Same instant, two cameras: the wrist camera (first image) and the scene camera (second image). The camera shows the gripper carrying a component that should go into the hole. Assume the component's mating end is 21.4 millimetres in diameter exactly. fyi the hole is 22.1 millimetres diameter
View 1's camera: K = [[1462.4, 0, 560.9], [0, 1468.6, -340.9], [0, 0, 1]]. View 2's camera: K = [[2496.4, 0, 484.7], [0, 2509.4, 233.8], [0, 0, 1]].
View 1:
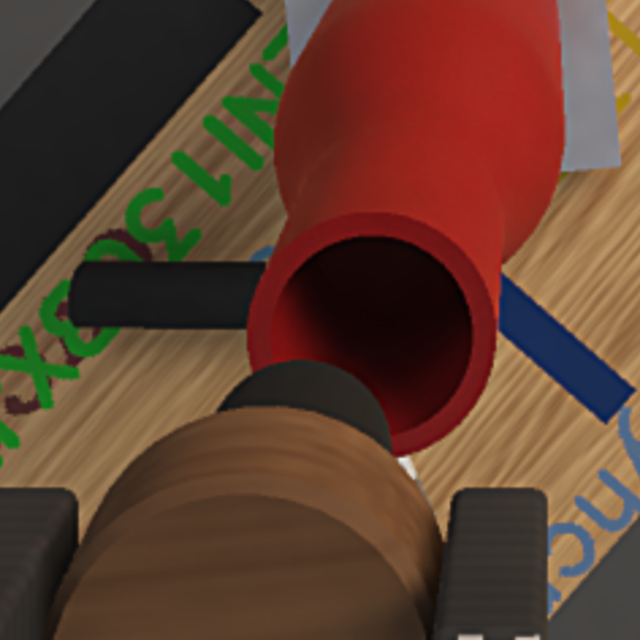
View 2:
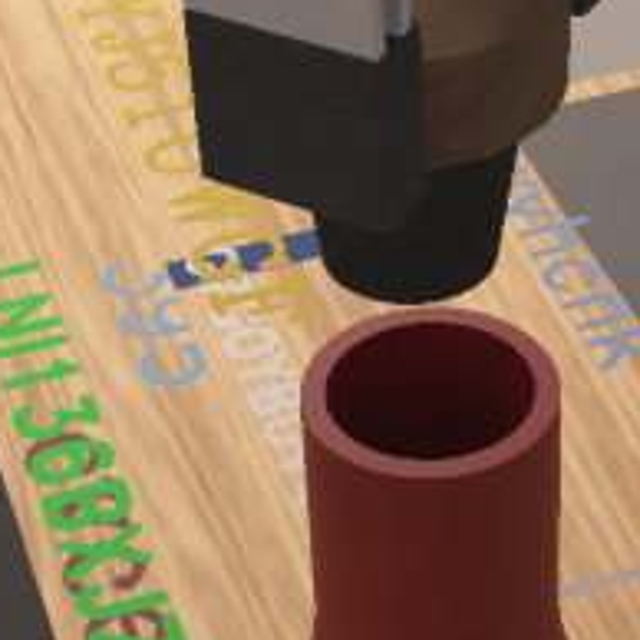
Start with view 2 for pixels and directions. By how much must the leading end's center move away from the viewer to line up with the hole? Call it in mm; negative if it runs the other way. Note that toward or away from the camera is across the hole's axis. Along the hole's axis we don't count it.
4.2

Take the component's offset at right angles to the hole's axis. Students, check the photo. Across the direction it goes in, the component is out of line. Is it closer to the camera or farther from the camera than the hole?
Closer

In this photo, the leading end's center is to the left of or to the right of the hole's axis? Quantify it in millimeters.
1.6 mm left

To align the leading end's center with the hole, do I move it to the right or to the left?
Right
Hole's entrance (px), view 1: [371, 336]
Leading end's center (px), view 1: [299, 451]
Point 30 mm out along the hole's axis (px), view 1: [333, 496]
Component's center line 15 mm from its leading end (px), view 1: [273, 551]
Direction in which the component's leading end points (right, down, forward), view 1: [-0.04, -0.02, 1.00]
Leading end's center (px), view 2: [410, 250]
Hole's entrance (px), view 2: [430, 388]
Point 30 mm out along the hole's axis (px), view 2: [422, 151]
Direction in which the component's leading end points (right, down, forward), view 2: [-0.01, 0.81, 0.59]
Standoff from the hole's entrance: 21.3 mm
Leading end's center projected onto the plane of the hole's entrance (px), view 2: [416, 416]
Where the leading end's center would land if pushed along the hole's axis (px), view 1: [331, 344]
